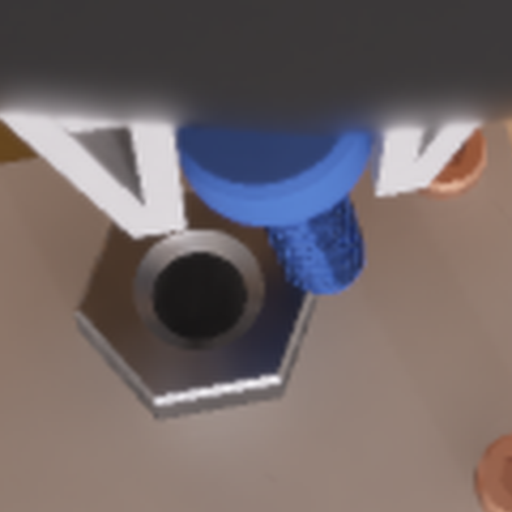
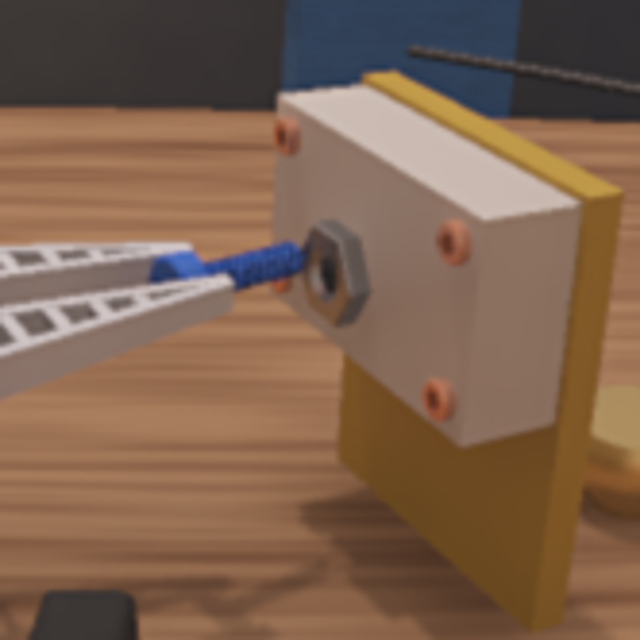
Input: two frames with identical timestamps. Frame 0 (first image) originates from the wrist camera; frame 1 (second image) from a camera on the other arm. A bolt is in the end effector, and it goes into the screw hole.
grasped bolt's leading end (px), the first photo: [324, 256]
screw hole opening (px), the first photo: [198, 289]
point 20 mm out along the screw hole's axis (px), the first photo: [183, 164]
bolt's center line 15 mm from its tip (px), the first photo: [290, 171]
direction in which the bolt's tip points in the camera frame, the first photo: [0.11, 0.30, 0.95]
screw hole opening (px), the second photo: [323, 274]
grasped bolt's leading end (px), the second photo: [293, 258]
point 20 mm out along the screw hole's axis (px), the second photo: [211, 294]
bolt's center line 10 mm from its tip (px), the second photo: [244, 271]
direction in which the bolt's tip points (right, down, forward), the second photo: [0.74, -0.21, 0.64]
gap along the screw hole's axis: 0.6 mm
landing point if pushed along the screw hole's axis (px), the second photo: [296, 257]
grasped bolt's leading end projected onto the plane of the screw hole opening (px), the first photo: [324, 259]

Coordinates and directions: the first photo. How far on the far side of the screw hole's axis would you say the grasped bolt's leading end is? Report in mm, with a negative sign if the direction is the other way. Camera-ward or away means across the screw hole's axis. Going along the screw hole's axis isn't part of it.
+2.0

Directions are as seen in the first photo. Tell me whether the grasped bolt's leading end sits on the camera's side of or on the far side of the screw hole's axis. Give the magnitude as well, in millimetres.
2.0 mm to the far side

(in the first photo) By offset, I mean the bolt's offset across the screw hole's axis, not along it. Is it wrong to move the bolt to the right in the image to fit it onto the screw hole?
Yes

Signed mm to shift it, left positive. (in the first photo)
8.8 mm

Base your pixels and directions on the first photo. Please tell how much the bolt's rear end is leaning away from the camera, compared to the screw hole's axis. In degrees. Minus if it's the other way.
-2

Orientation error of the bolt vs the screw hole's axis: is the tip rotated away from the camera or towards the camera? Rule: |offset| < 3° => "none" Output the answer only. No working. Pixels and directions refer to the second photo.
away

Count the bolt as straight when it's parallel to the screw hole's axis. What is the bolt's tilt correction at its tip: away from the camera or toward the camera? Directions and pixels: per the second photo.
The tip needs 9° toward the camera.
